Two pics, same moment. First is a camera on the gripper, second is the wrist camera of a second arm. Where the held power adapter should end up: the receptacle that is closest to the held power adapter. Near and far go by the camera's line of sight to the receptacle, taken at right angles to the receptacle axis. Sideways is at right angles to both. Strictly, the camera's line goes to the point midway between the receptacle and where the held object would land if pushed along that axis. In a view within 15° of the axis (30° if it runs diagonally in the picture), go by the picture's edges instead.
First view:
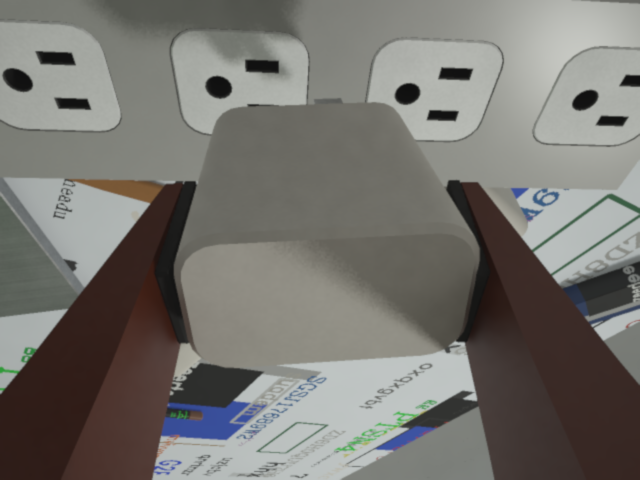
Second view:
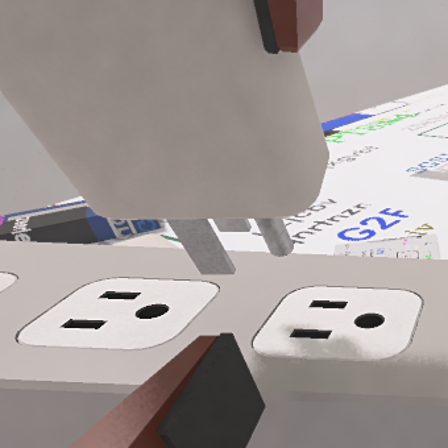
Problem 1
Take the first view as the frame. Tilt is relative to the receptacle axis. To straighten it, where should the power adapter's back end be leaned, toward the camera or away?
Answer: It should be leaned away from the camera.
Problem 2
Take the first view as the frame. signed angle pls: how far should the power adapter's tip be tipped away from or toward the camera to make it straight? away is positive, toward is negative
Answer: -18°
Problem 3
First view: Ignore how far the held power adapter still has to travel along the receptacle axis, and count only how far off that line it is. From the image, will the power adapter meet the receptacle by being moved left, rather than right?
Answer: Yes
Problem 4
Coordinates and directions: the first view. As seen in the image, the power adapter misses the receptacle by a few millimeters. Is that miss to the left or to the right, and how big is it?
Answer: To the right, 15.7 mm
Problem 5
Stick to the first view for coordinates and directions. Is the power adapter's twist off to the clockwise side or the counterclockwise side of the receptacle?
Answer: counterclockwise
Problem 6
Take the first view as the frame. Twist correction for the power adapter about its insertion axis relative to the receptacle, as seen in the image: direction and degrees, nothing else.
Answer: clockwise 3°
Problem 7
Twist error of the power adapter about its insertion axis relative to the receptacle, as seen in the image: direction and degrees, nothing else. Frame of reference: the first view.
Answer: counterclockwise 3°
